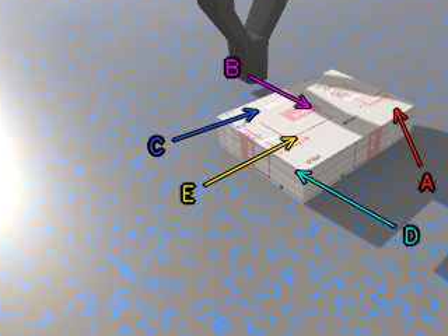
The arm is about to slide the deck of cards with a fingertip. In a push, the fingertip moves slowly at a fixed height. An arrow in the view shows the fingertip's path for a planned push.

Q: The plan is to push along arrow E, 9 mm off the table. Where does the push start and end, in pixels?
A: From (205, 184) to (294, 138)

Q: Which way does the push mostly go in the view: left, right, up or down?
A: right

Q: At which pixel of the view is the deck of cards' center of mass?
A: (320, 124)

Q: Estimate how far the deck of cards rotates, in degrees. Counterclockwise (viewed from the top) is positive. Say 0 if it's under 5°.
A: 0
